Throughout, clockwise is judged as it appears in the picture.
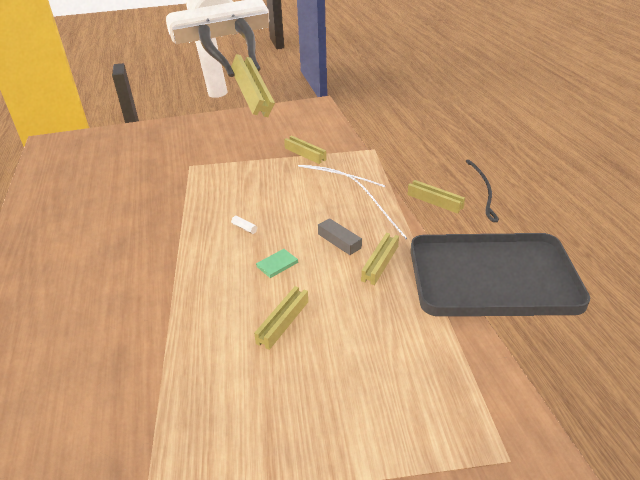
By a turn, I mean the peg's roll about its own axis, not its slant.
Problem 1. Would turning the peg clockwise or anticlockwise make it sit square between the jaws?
anticlockwise

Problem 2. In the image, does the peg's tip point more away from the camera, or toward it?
toward
